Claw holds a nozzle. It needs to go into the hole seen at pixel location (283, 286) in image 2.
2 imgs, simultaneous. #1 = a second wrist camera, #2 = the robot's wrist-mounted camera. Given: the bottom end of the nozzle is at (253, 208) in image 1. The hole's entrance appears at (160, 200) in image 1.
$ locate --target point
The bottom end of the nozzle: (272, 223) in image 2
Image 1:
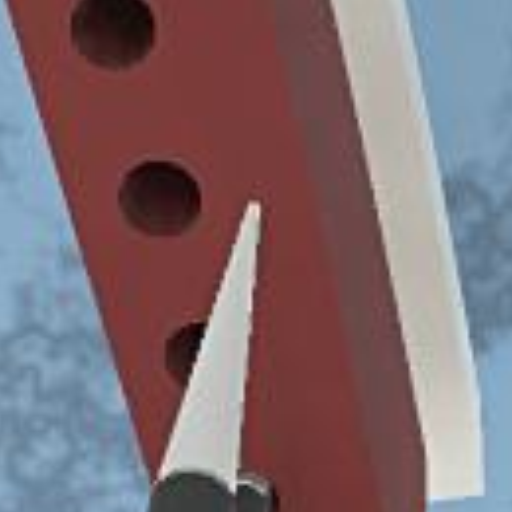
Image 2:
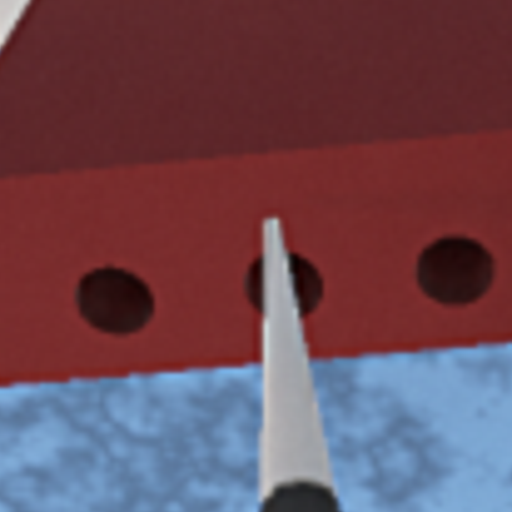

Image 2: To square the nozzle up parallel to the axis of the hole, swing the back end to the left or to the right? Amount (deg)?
7° left

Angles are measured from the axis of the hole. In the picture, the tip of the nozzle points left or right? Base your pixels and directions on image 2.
left

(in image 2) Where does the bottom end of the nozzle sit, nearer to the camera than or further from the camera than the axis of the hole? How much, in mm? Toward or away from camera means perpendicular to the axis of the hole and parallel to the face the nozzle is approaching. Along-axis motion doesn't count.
11.9 mm nearer

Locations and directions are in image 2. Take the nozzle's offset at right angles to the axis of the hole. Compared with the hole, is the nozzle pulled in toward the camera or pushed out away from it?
Pulled in
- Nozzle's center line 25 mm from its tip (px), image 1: (229, 324)
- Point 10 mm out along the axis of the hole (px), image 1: (145, 230)
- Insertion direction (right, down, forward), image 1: [0.15, -0.53, 0.84]
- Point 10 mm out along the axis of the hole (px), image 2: (277, 329)
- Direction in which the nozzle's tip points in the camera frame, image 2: [-0.13, -0.64, 0.76]
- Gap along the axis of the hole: 5.7 mm
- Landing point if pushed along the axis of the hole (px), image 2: (276, 200)
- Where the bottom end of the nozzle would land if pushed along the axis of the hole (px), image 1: (258, 191)

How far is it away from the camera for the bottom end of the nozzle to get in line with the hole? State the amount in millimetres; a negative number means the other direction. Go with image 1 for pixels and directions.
+5.7

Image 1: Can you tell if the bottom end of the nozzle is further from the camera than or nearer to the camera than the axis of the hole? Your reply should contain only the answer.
Nearer
